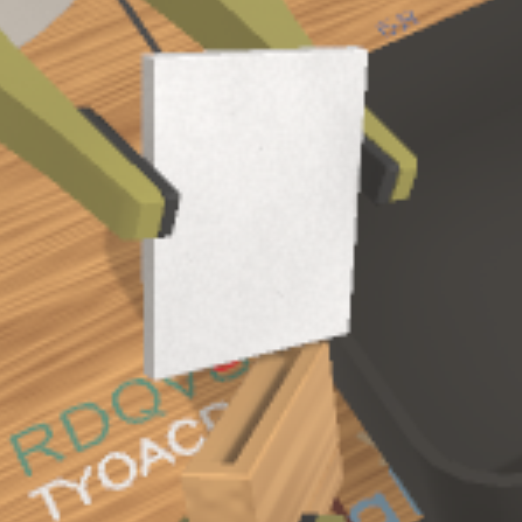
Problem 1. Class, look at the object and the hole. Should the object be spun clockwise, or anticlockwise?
anticlockwise

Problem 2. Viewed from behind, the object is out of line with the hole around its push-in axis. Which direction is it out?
Clockwise

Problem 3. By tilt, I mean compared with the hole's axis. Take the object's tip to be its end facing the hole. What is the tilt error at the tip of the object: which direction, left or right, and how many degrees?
Left, 9°

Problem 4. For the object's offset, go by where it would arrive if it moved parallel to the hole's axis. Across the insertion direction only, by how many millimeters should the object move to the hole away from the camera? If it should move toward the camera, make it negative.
-5.8 mm

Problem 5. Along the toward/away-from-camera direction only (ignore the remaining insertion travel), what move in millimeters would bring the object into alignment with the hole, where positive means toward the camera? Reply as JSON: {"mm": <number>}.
{"mm": 5.8}

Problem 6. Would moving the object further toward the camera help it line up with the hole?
Yes

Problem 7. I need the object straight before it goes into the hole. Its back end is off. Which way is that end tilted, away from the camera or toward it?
Away from the camera.

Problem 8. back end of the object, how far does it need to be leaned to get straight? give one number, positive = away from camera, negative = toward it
-2°

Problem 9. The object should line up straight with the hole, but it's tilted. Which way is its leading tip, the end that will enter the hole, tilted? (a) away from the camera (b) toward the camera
b
